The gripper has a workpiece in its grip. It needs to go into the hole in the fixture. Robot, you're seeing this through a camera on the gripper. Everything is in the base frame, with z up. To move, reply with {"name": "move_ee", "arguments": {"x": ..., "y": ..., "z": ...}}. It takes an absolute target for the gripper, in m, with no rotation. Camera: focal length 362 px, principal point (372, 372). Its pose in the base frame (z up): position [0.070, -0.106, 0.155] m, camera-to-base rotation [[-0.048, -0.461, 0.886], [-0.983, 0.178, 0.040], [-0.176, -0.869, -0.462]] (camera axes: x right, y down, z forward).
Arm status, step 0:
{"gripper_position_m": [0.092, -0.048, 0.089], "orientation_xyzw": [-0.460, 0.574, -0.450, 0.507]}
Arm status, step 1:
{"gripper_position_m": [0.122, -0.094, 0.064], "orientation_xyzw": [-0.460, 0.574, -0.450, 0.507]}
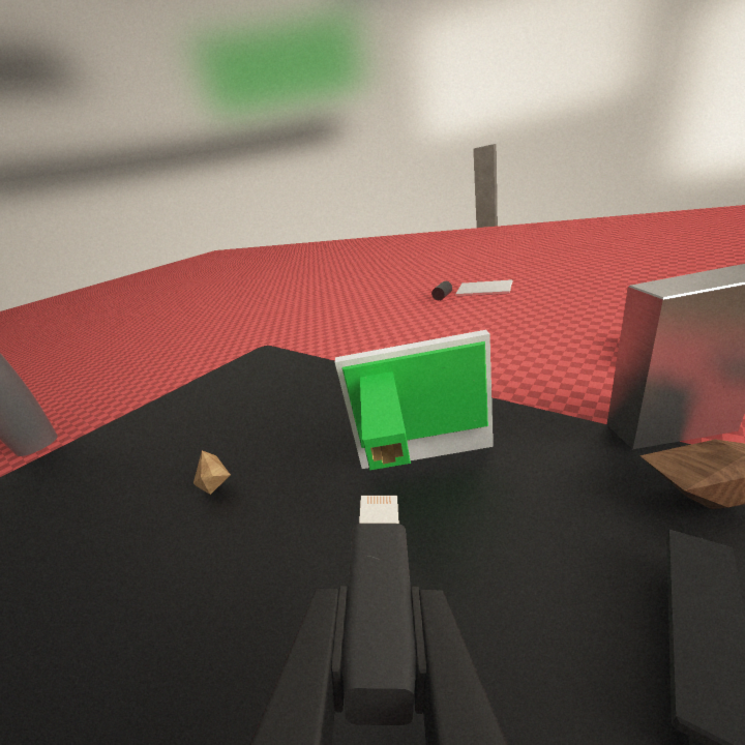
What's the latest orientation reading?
[-0.460, 0.574, -0.450, 0.507]
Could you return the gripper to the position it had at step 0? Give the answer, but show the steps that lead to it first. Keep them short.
Now at [0.122, -0.094, 0.064]
Move by [-0.030, 0.046, 0.025]
x: 0.122 - 0.030 = 0.092
y: -0.094 + 0.046 = -0.048
z: 0.064 + 0.025 = 0.089
Final answer: {"name": "move_ee", "arguments": {"x": 0.092, "y": -0.048, "z": 0.089}}
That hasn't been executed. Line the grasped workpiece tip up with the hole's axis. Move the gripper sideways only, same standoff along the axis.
{"name": "move_ee", "arguments": {"x": 0.122, "y": -0.099, "z": 0.064}}
